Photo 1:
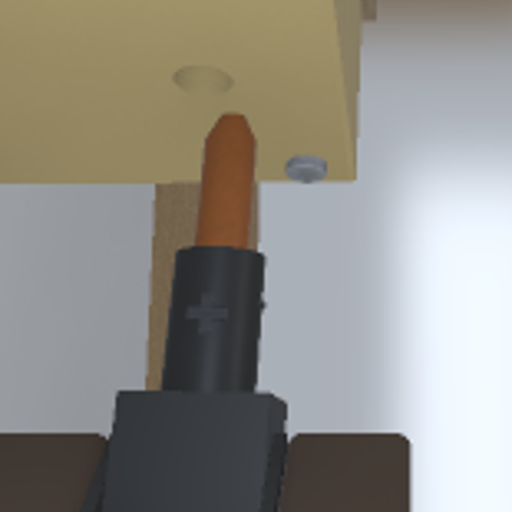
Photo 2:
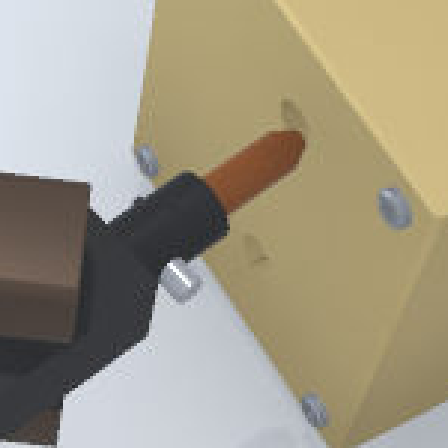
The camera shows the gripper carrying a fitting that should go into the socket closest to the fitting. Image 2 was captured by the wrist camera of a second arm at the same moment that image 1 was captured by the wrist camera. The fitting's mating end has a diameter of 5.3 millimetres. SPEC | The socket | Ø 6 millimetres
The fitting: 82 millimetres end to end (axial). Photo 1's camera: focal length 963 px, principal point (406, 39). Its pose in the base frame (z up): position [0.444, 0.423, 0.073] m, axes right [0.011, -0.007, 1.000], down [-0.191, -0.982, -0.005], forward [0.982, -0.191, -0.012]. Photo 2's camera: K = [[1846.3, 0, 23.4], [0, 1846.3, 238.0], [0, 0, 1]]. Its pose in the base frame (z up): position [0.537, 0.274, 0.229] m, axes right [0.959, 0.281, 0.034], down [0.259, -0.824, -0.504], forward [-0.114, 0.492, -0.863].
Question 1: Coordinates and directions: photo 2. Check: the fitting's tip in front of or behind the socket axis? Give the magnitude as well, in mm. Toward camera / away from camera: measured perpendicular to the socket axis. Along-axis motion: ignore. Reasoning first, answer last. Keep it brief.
Photo 2: tip at (297, 139), socket at (294, 122)
Photo 1: tip at (233, 117), socket at (203, 80)
Let g be the gap along the axis, d the offset away from photo 2's camera, and s the offset downward in photo 2
s ≈ 2.0 mm
In photo 2 it looks 0.4 mm out along the axis: 0.91 g + 0.41 d = 0.4
In photo 1 it looks 3.5 mm across the axis (right is positive): -0.98 d - 0.2 s = 3.5
Solving: g = 2.2 mm, d = -4.0 mm
=> 4.0 mm in front

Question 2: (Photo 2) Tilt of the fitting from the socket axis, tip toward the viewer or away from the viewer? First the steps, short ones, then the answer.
If it were straight, the fitting would be seen about 66° from end-on
It's seen about 62° from end-on
Its tail end leans 66 - 62 = 4° toward the viewer, so its tip points away from the viewer
=> away

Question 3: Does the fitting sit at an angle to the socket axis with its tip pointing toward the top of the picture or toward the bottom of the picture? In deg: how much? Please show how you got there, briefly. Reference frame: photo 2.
Tip at (297, 139)
30 mm back along its center line: (95, 279)
If it were straight, that would be at (68, 242)
The difference has a component of 43.8 px toward the bottom of the picture
At about 9.1 px/mm, that's 43.8 / 9.1 = 4.8 mm
Its tail end leans asin(4.8 / 30) = 9° that way, so its tip points toward the top of the picture
=> 9° up
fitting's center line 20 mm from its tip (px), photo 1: (215, 314)
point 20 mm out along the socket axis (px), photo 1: (176, 267)
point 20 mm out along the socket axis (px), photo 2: (146, 188)
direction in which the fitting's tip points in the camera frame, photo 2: [0.79, -0.53, 0.33]
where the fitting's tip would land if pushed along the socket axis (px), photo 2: (314, 132)
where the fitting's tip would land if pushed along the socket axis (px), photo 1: (235, 98)
